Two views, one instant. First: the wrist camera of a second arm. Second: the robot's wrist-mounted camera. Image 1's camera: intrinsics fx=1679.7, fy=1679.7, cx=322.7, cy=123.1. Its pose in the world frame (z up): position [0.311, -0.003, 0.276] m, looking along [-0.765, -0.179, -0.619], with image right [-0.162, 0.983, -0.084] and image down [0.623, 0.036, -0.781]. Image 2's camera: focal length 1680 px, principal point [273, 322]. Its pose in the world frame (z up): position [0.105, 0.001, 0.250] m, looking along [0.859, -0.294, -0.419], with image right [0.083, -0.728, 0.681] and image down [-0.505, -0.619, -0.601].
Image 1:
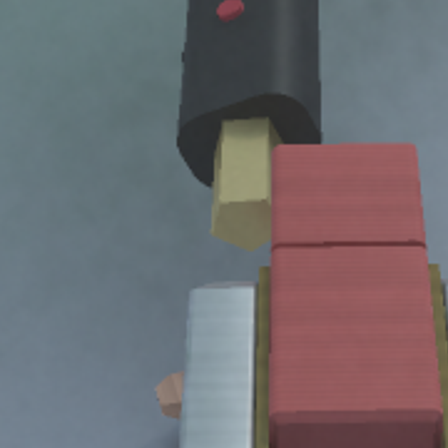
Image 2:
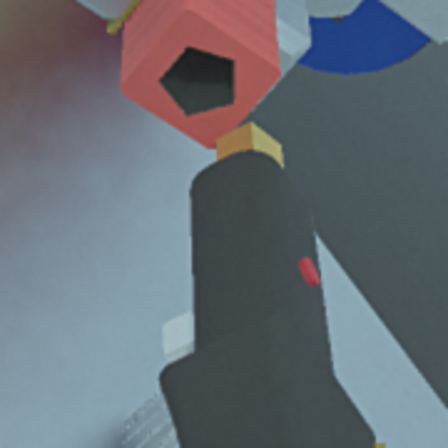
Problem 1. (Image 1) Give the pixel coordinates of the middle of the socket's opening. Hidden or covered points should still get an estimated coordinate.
[344, 197]
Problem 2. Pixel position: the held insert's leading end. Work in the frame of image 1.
[247, 224]
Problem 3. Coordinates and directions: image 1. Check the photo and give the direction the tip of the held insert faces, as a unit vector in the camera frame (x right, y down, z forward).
[0.02, 0.63, -0.78]
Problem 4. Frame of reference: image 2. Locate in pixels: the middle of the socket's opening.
[200, 81]
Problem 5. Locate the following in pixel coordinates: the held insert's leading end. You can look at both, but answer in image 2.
[247, 149]
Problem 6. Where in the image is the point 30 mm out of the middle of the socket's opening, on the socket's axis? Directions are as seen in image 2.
[203, 315]
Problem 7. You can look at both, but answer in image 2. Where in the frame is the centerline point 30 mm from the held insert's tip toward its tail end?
[267, 382]
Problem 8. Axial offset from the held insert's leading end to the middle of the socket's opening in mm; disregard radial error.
0.4 mm
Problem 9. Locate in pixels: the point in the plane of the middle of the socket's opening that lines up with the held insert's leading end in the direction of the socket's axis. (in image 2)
[246, 147]
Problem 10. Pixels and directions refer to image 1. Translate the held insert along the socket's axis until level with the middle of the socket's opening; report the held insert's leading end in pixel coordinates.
[247, 227]
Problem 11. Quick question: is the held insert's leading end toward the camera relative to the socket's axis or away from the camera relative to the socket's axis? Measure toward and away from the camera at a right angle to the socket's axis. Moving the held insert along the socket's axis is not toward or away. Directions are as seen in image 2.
Away
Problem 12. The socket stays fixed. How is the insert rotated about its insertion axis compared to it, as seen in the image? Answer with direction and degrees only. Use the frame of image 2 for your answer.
clockwise 23 degrees
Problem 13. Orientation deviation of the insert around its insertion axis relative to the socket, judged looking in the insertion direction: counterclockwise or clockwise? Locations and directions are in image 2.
clockwise
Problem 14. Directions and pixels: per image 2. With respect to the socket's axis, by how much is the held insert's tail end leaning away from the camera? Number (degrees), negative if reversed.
-1
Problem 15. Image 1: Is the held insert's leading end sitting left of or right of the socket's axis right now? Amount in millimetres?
Left, 6.6 mm
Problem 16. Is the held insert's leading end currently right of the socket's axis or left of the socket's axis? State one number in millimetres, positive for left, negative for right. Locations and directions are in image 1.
6.6
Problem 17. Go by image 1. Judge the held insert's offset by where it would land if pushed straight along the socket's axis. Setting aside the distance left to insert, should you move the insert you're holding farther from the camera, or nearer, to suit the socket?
Nearer
